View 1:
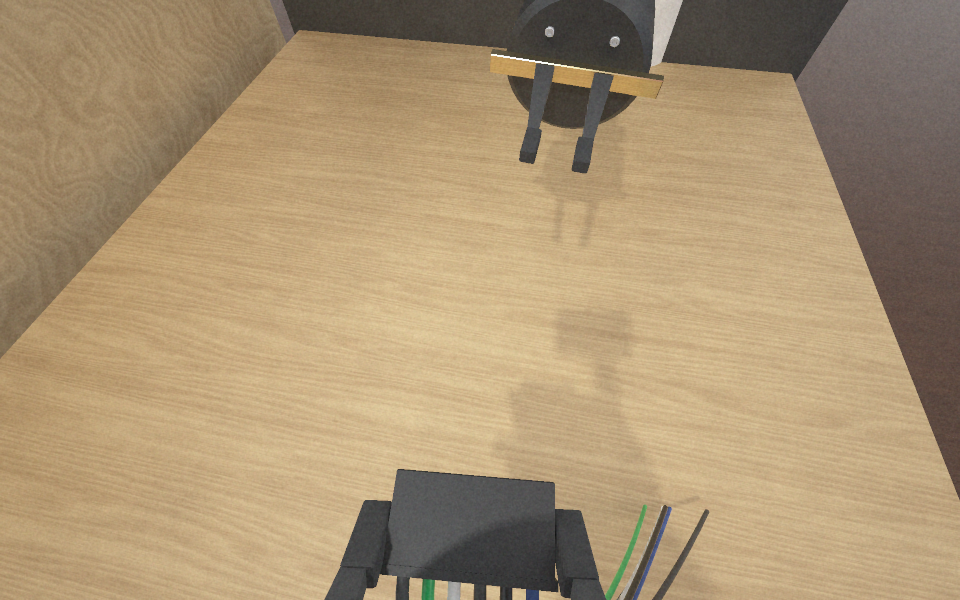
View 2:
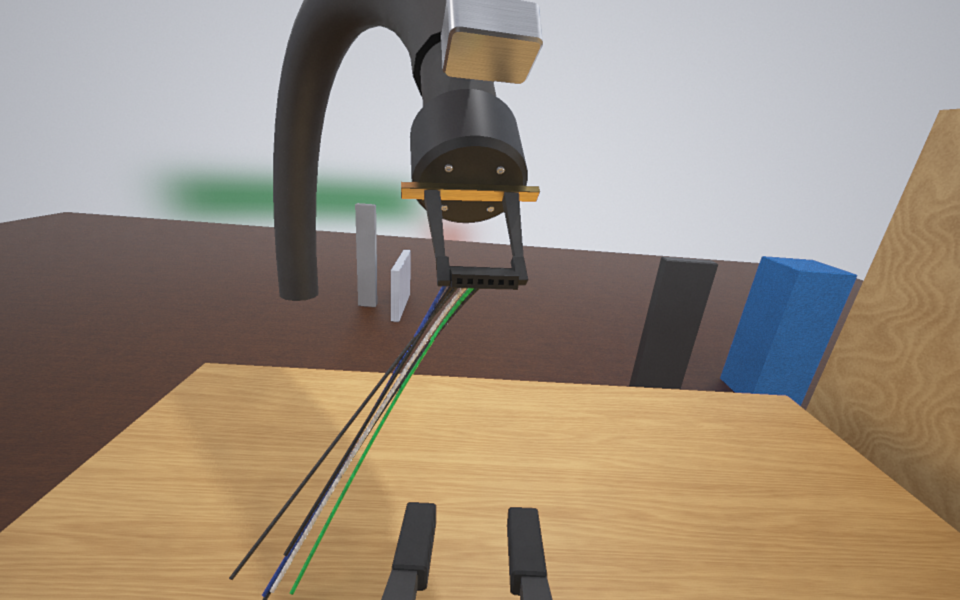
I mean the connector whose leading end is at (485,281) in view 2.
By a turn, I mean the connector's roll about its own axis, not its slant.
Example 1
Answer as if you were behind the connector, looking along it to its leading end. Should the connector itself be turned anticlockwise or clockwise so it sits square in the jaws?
clockwise

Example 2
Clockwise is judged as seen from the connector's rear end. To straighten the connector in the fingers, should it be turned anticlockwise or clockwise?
clockwise
